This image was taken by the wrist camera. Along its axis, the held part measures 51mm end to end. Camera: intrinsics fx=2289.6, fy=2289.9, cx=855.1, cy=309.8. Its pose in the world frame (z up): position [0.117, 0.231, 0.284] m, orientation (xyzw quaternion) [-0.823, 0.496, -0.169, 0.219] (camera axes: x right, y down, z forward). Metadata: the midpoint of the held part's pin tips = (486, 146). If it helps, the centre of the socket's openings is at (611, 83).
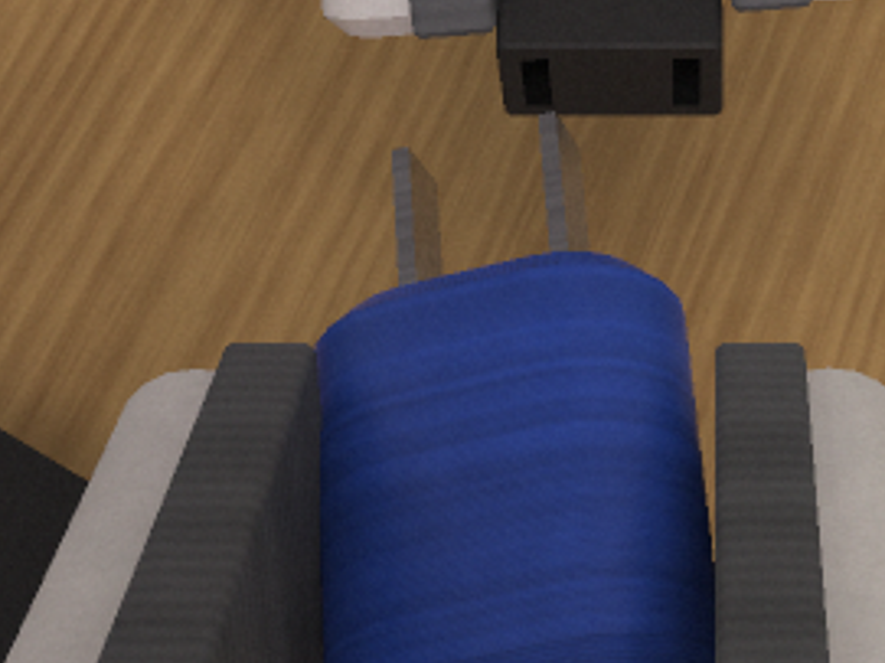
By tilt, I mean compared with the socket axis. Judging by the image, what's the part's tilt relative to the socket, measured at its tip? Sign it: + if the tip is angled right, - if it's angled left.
-6°
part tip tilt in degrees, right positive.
-6
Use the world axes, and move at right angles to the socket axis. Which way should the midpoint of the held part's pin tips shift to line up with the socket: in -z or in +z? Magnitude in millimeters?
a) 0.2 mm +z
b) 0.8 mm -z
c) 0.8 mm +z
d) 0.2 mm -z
b
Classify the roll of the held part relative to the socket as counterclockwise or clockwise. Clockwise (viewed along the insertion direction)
counterclockwise
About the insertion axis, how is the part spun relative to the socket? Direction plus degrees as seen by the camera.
CCW 16°
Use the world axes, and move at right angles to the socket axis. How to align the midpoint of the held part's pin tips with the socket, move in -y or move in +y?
-y
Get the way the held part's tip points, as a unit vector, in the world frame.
[0.82, 0.57, 0.06]
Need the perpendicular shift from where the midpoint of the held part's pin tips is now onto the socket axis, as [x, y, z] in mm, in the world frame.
[5.1, -9.0, -0.8]
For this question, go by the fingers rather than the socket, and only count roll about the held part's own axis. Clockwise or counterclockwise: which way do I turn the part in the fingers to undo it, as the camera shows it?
clockwise
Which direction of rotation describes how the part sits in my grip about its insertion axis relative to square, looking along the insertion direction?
Counterclockwise
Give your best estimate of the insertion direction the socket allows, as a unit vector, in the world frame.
[0.87, 0.49, 0.06]
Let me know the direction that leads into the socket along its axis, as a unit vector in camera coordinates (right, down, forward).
[-0.04, -0.88, 0.47]
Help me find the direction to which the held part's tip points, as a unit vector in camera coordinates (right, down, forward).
[-0.14, -0.88, 0.46]
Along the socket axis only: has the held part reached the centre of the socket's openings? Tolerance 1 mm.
no
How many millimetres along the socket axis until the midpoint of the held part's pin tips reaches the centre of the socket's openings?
6.9 mm
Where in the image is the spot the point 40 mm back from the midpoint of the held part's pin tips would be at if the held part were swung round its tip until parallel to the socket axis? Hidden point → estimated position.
(466, 597)
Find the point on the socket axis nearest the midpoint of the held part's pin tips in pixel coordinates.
(611, 151)
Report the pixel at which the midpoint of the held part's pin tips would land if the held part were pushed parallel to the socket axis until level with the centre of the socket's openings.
(489, 77)
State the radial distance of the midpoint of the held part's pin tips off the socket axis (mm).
10.3 mm
